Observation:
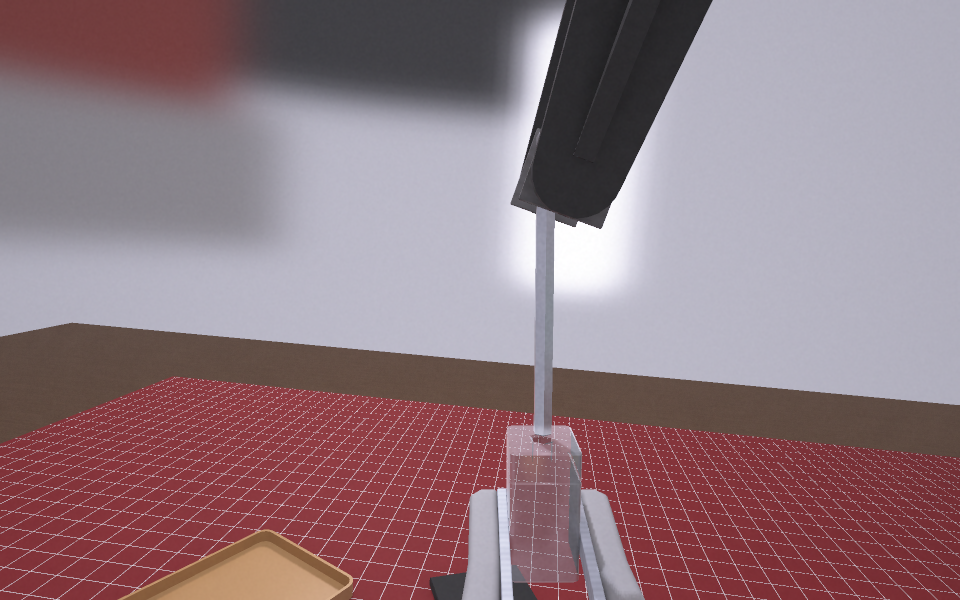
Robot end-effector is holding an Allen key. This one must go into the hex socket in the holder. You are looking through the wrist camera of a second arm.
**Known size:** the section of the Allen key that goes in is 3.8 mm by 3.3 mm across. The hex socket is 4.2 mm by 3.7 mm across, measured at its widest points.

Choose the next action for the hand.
It's lined up and straight, so guide it straight in.
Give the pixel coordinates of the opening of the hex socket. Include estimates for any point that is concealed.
(542, 438)
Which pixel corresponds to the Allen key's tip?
(542, 433)
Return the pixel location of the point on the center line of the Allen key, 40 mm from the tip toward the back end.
(545, 223)
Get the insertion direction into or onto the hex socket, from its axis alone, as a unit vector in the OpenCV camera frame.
[0.00, 0.99, 0.14]
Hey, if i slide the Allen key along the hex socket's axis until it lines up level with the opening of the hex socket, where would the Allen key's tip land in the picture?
(542, 438)
